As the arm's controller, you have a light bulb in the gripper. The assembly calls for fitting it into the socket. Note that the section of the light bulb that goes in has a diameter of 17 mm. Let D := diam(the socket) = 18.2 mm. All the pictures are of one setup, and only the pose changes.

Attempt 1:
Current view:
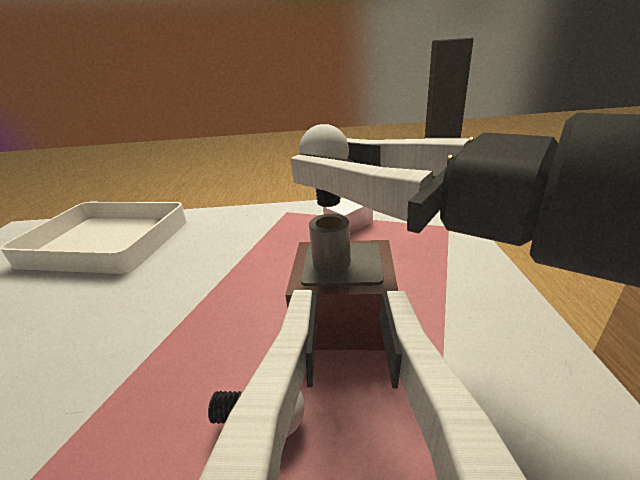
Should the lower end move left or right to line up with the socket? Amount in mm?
1.0 mm left
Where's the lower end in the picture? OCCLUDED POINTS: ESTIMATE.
[328, 202]
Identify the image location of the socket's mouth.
[328, 222]
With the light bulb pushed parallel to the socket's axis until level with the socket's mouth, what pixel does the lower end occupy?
[329, 215]
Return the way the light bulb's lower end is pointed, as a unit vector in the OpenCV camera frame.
[0.08, 0.85, 0.52]
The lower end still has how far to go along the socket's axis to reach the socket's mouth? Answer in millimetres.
9.8 mm

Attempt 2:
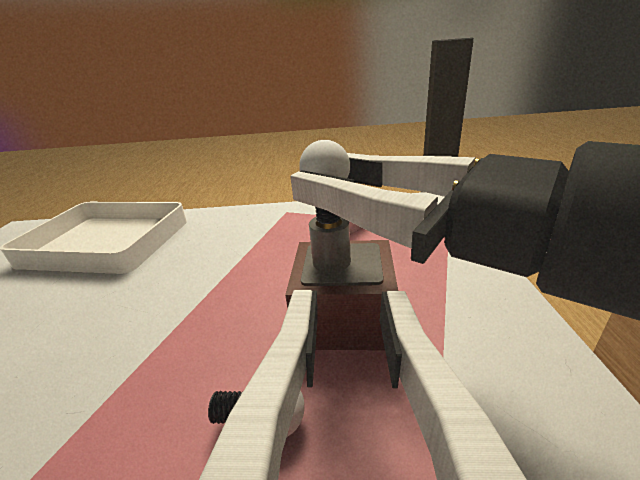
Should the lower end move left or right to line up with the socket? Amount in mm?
0.0 mm
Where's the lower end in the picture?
[328, 218]
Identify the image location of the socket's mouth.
[328, 222]
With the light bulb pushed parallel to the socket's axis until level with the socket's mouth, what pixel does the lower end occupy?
[328, 222]
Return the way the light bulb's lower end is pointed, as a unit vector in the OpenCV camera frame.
[0.06, 0.86, 0.50]
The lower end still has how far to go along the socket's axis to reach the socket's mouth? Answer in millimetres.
2.8 mm

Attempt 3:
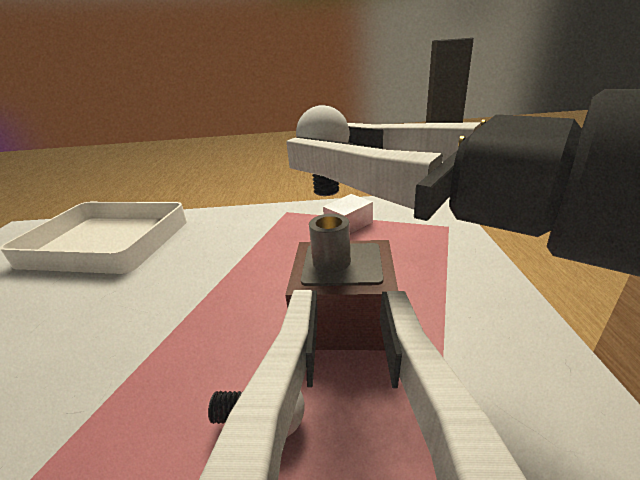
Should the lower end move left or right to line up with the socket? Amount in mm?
0.0 mm
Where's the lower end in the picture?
[326, 191]
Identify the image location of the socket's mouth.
[328, 222]
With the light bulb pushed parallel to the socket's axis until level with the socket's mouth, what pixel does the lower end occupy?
[328, 222]
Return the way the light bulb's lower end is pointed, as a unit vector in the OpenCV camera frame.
[0.06, 0.86, 0.50]
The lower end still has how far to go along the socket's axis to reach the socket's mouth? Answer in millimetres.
22.2 mm

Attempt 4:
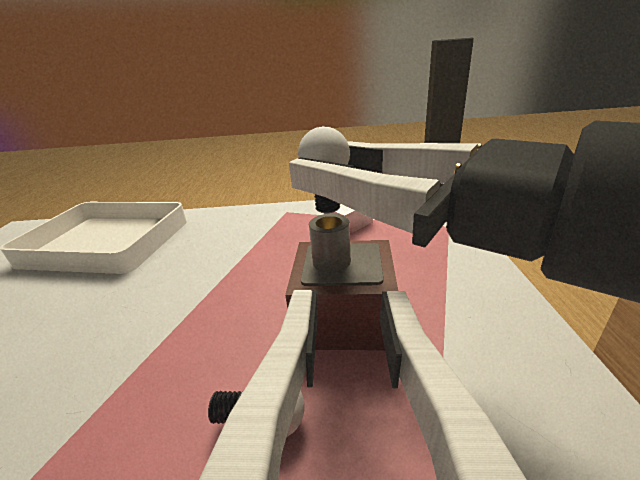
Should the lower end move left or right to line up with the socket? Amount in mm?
0.1 mm left
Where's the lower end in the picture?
[328, 208]
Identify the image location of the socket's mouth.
[328, 222]
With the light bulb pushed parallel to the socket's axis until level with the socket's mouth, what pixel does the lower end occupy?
[329, 222]
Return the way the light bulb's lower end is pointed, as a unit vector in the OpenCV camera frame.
[0.06, 0.86, 0.50]
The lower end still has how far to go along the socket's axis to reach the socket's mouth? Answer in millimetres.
10.5 mm

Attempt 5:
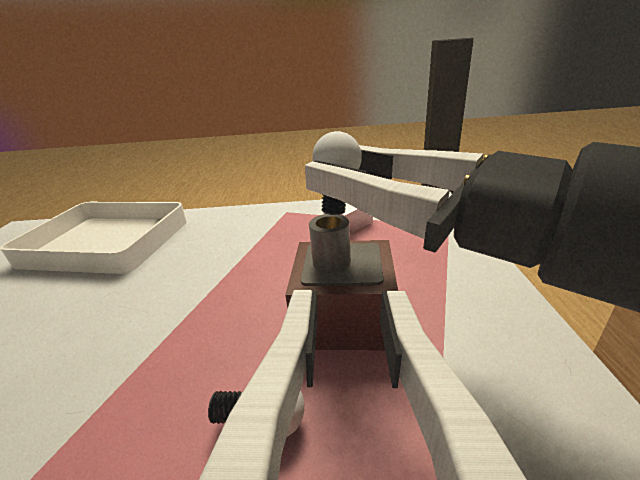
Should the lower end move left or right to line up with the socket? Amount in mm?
3.5 mm left
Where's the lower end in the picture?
[333, 211]
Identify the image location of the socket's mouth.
[328, 222]
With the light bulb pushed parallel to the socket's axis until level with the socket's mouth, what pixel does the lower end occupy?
[333, 218]
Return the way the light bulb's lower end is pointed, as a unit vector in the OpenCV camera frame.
[-0.06, 0.92, 0.39]
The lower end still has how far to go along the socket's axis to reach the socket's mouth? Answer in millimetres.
5.7 mm

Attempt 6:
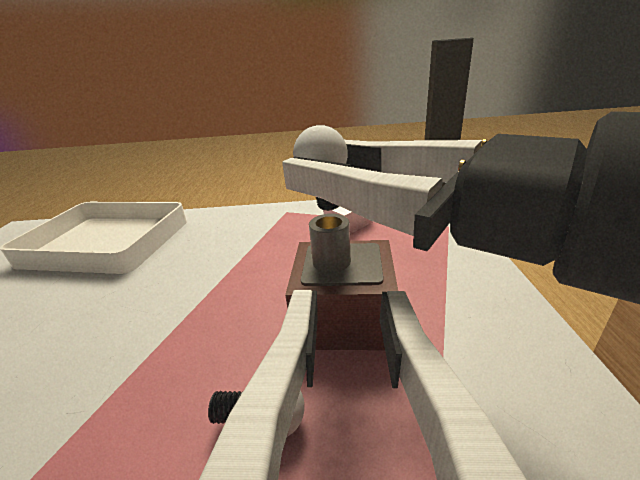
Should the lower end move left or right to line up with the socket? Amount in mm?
1.7 mm left
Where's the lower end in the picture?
[330, 203]
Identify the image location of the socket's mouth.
[328, 222]
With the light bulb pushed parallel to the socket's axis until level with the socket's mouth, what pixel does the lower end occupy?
[331, 222]
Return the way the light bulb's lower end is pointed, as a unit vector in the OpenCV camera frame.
[0.15, 0.71, 0.69]
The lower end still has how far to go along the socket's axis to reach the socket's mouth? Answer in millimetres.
14.6 mm

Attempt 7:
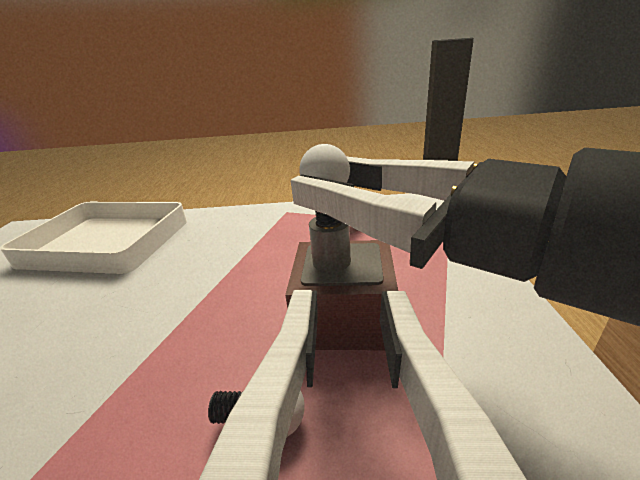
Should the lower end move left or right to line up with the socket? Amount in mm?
0.3 mm right
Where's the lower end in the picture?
[328, 221]
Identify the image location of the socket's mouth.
[328, 222]
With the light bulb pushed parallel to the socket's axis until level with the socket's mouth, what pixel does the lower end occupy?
[328, 222]
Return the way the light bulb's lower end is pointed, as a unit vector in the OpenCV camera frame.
[0.06, 0.87, 0.50]
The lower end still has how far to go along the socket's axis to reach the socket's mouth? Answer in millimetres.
0.2 mm

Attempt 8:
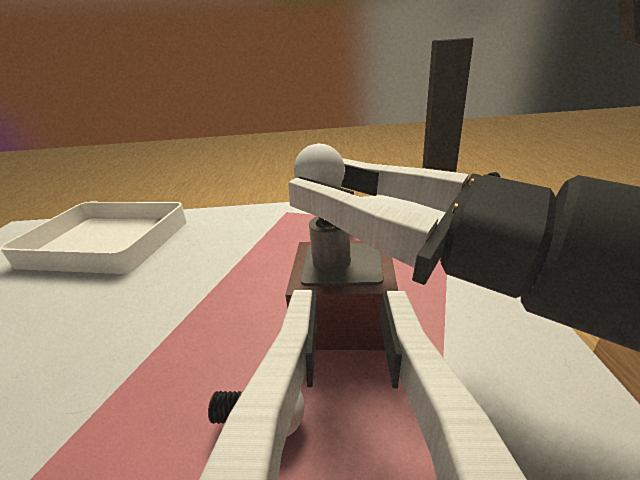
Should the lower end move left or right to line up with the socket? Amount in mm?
2.1 mm left
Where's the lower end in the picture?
[332, 221]
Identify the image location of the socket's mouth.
[328, 222]
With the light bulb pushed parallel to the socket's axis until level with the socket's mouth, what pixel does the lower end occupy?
[332, 223]
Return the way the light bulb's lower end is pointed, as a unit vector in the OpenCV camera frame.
[0.22, 0.85, 0.49]
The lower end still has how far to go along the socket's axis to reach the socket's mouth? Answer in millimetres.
1.5 mm
